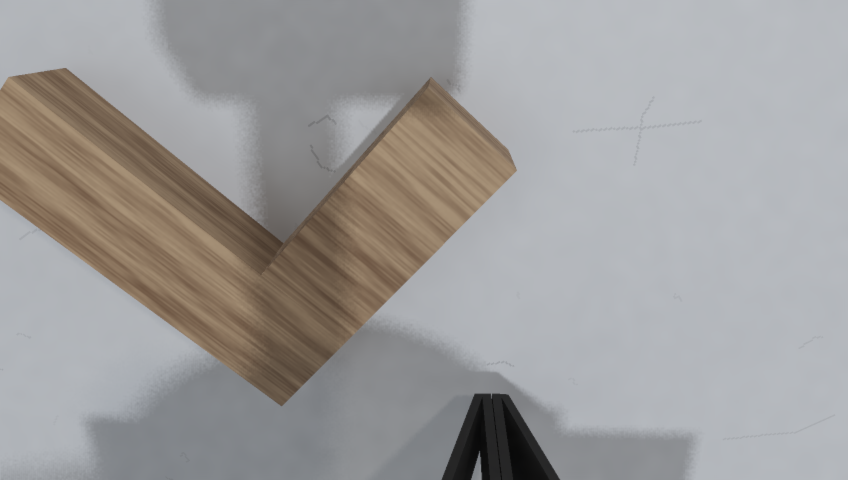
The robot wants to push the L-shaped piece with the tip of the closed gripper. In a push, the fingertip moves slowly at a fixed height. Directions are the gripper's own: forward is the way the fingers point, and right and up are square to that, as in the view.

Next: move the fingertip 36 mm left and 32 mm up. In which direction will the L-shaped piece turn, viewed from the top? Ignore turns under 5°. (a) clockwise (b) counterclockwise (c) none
c

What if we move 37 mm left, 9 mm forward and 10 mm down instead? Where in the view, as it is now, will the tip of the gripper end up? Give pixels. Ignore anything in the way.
(320, 427)
